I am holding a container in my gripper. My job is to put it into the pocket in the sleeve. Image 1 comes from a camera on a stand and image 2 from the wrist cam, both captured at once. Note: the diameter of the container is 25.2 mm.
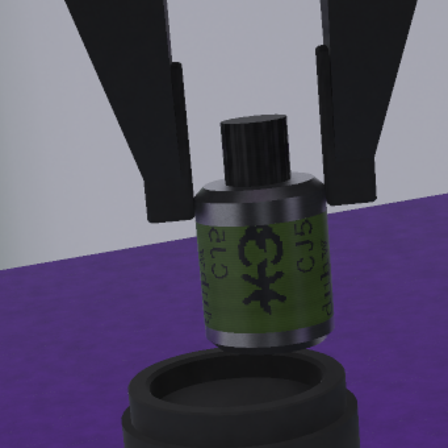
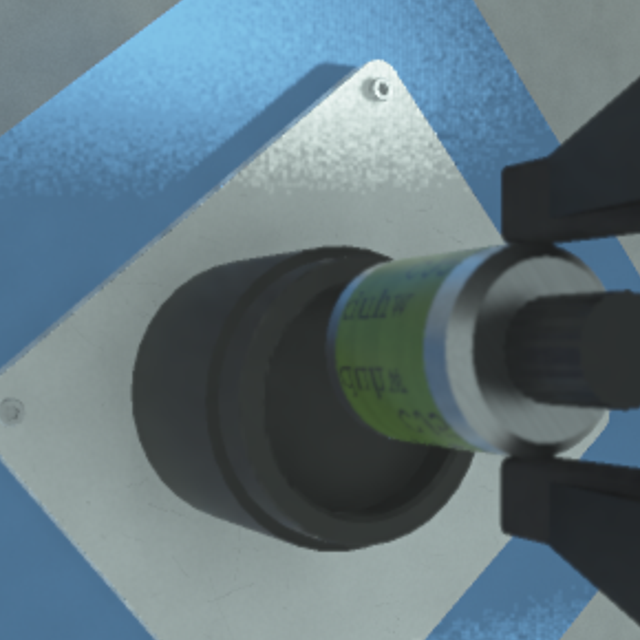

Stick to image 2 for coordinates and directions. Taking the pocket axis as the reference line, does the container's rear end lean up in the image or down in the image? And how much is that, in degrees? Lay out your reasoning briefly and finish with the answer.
Leading end at (396, 349)
30 mm back along its center line: (538, 349)
If it were straight, that would be at (546, 350)
The difference has a component of 0.2 px down in the image
At about 8.63 px/mm, that's 0.2 / 8.63 = 0.0 mm
Its rear end leans asin(0.0 / 30) = 0° that way
Answer: 0°
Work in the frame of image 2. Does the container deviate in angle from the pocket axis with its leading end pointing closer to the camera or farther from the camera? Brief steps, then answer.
If it were straight, the container would be seen about 35° from end-on
It's seen about 32° from end-on
Its rear end leans 35 - 32 = 3° closer to the camera, so its leading end points farther from the camera
Answer: farther
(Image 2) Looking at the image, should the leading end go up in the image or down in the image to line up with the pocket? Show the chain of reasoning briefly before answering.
Leading end at (396, 349), pocket at (370, 400)
Gap along the axis ≈ 6.9 mm
Pushed straight in, it lands at (370, 349)
Its miss has a component of 51.2 px up in the image
Scale that way ≈ 6.76 px/mm
Offset = 51.2 / 6.76 = 7.6 mm
Answer: down
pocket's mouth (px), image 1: (234, 376)
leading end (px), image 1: (270, 340)
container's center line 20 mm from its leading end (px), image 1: (262, 241)
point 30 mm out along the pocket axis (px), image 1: (222, 230)
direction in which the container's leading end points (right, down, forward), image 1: [0.12, 0.96, 0.23]
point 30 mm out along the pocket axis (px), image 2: (506, 412)
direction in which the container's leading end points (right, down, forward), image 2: [-0.39, 0.01, 0.92]
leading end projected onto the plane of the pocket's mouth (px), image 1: (273, 373)
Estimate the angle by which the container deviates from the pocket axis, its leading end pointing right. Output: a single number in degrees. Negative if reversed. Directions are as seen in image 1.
0
